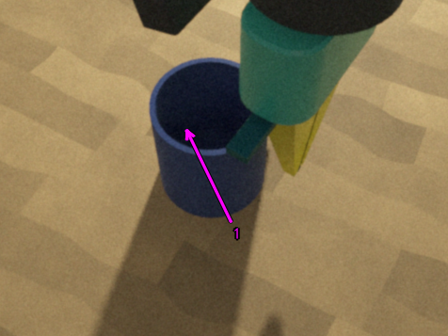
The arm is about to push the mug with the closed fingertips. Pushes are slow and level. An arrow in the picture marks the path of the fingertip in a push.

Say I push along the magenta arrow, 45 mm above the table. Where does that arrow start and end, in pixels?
From (230, 221) to (186, 130)

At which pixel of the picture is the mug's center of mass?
(217, 138)

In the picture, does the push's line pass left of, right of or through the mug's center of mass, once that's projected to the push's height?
Left of it

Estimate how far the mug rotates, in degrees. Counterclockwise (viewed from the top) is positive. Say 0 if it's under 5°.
-31
